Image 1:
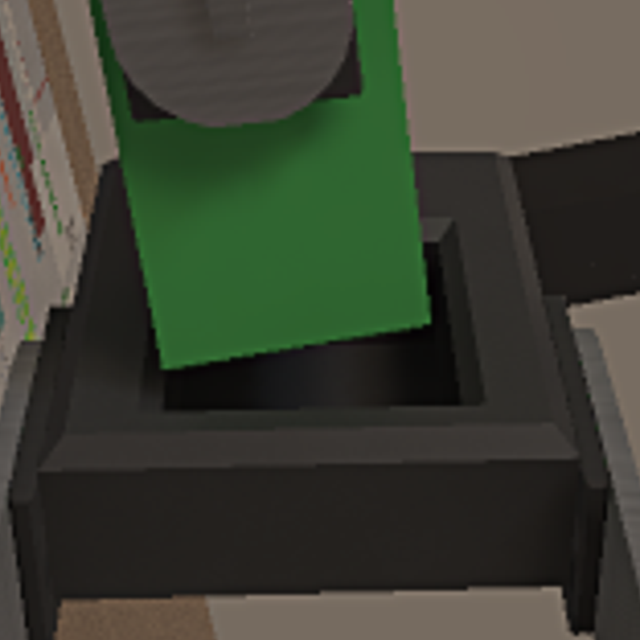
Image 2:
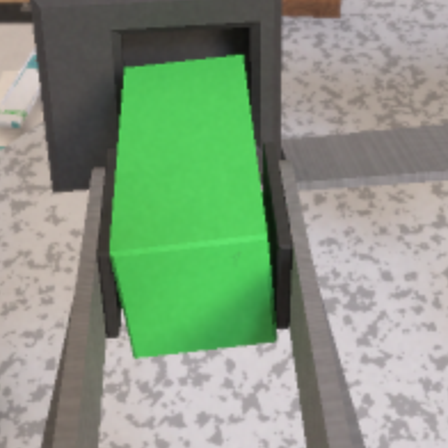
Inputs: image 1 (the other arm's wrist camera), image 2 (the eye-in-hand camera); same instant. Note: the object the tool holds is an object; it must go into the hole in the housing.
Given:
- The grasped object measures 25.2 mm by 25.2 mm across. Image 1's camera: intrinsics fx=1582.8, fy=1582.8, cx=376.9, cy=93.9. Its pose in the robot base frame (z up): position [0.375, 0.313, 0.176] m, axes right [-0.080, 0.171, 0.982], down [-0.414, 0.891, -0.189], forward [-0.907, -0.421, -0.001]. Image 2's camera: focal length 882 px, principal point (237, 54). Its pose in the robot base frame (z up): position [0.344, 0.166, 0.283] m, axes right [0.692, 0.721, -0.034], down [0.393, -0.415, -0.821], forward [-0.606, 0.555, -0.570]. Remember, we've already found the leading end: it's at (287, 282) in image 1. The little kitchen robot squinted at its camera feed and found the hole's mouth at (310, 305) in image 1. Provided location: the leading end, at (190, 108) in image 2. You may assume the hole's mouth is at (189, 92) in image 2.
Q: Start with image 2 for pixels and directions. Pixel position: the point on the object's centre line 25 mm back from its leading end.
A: (193, 180)
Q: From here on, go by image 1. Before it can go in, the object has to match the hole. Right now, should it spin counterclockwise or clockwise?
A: clockwise
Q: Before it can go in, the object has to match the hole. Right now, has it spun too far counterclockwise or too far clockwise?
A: counterclockwise
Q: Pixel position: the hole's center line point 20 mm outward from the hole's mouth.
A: (308, 134)
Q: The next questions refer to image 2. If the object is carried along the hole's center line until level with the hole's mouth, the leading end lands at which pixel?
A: (189, 102)
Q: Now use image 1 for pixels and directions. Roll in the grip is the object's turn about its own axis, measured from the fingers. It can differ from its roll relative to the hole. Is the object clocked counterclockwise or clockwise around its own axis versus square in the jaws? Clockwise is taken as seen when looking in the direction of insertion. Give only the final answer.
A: counterclockwise
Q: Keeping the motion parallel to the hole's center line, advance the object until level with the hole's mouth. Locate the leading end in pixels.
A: (288, 306)
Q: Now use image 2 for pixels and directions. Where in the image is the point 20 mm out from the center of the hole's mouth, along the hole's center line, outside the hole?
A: (196, 137)
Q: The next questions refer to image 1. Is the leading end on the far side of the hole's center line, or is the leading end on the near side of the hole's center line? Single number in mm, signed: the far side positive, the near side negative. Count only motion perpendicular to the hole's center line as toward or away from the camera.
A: 0.0
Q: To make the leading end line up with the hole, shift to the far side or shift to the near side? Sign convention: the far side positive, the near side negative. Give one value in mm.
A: 0.0
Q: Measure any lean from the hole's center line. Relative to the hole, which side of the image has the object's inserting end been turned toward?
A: Right
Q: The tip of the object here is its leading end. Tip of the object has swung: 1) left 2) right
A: 2
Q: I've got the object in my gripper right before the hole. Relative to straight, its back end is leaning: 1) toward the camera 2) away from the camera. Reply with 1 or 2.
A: 2
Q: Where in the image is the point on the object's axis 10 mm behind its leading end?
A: (273, 195)
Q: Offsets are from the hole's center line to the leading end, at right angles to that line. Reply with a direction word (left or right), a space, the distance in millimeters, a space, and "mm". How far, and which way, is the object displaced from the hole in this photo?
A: left 2.3 mm
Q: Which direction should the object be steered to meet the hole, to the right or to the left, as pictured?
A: It should be steered to the right.
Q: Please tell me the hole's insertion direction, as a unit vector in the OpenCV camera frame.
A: [-0.01, 0.88, 0.47]
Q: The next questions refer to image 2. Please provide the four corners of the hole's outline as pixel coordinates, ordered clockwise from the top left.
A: (120, 38), (251, 30), (252, 143), (129, 152)
